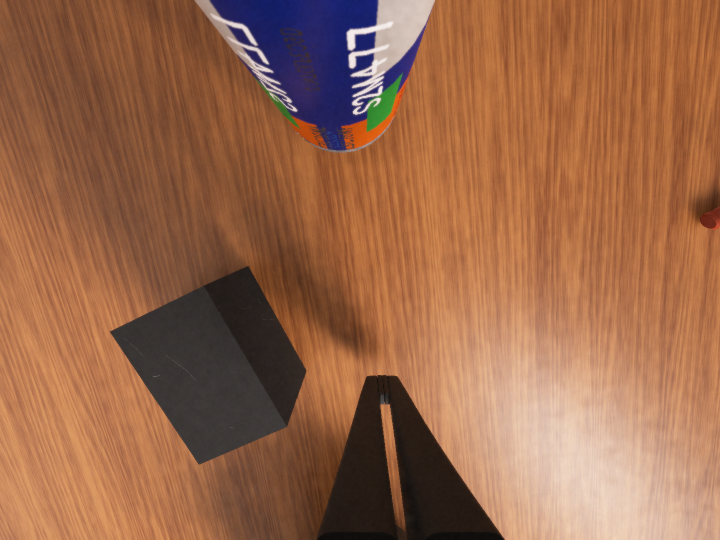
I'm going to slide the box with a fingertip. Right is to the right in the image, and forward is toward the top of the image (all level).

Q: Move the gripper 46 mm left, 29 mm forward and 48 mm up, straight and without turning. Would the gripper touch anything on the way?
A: No

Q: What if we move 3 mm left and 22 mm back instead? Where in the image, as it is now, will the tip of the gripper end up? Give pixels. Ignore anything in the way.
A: (374, 419)

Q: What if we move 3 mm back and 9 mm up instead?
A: (383, 395)

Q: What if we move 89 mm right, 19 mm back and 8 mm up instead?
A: (569, 425)

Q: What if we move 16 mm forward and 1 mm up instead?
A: (382, 350)

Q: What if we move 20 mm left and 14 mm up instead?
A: (338, 396)
